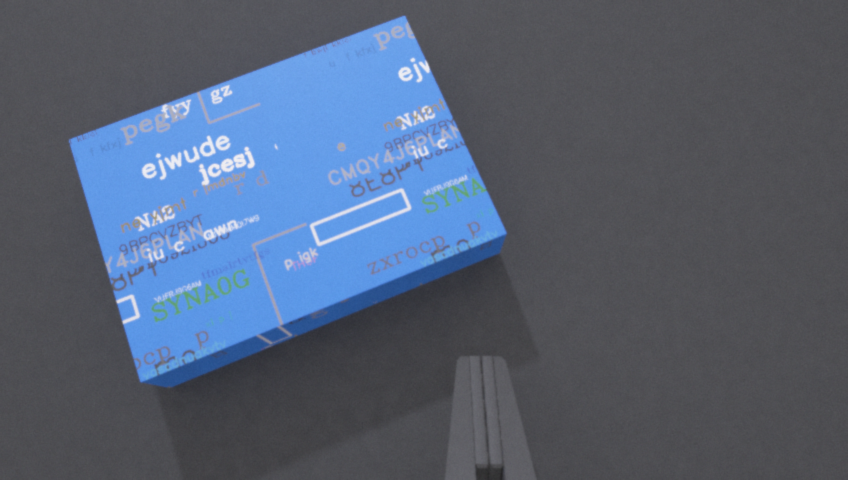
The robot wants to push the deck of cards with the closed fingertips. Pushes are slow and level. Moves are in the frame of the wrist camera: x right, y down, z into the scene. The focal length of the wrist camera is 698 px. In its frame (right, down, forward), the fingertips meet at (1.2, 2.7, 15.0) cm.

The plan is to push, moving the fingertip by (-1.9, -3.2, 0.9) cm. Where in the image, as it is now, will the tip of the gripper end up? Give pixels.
(392, 215)

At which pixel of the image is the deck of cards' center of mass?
(289, 197)

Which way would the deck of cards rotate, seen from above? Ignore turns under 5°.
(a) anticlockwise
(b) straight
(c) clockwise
a

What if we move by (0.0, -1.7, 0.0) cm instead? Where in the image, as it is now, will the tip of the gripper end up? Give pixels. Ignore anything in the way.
(480, 286)

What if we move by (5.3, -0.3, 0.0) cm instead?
(727, 350)
